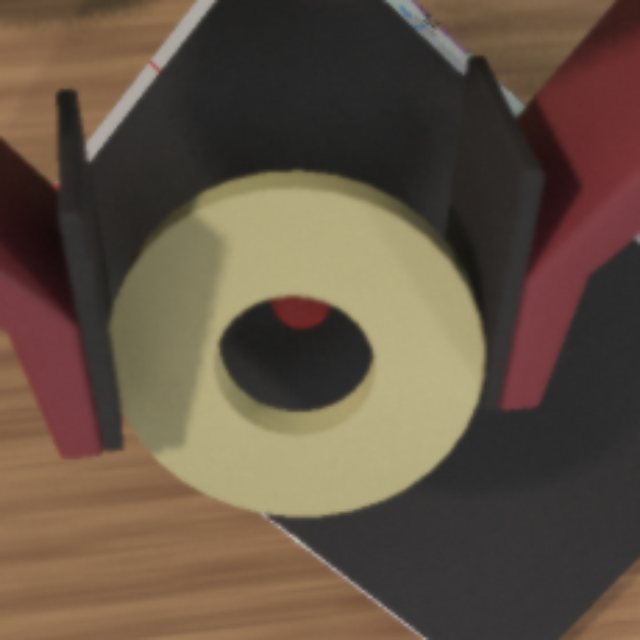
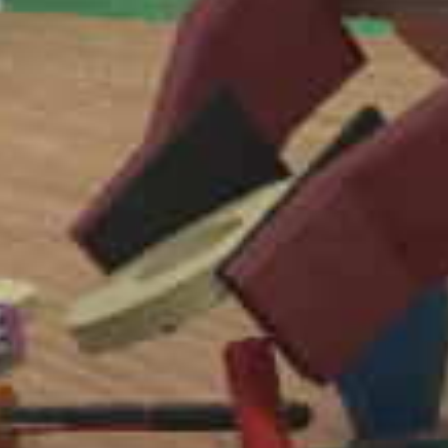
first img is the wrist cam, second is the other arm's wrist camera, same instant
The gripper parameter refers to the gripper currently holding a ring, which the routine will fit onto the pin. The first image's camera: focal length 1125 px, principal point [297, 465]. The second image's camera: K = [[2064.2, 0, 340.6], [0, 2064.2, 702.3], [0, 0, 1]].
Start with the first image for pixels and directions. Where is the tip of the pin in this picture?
[302, 298]
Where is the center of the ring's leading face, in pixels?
[296, 346]
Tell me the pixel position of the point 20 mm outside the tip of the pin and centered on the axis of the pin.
[319, 336]
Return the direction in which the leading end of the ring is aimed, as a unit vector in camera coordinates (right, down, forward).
[0.05, -0.58, 0.81]
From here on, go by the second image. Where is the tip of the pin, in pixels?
[246, 342]
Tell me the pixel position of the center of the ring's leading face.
[206, 280]
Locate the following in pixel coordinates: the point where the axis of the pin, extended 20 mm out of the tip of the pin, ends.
[216, 187]
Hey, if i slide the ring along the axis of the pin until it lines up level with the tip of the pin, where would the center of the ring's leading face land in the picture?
[219, 347]
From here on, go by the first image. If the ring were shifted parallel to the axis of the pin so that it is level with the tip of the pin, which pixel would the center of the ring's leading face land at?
[290, 328]
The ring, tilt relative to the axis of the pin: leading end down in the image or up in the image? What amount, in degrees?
17° up
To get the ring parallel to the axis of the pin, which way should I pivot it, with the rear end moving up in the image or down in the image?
up
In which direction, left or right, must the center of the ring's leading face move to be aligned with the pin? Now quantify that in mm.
1.3 mm right
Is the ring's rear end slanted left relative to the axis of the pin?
yes
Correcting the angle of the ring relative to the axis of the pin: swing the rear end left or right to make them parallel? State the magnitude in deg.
7° right
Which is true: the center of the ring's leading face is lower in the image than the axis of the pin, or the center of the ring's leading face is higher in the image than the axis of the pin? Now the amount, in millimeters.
3.3 mm lower
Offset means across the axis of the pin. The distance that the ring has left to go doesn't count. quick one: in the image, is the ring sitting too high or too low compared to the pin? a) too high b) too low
b
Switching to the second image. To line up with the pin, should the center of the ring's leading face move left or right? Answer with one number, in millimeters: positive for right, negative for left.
3.6
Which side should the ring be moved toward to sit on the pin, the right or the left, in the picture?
right
